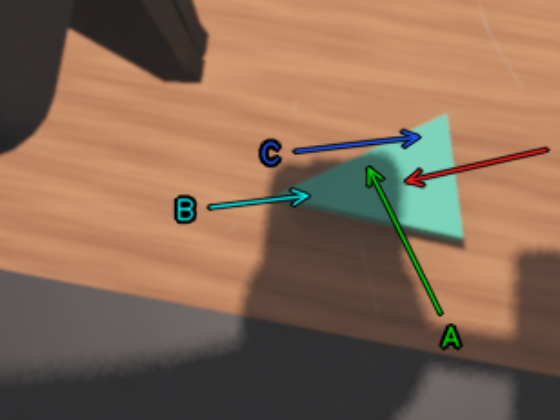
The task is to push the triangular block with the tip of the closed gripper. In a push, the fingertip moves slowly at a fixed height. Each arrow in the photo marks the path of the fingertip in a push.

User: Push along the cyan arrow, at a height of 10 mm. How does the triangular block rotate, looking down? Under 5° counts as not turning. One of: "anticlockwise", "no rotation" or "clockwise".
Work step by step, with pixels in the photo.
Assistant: The push goes from (209, 207) to (307, 195).
In the photo, it goes mostly right.
The center of mass is at (396, 185).
The push's line passes through the center of mass.
Pushing right, through the center of mass, slides it with almost no turn.
Answer: no rotation
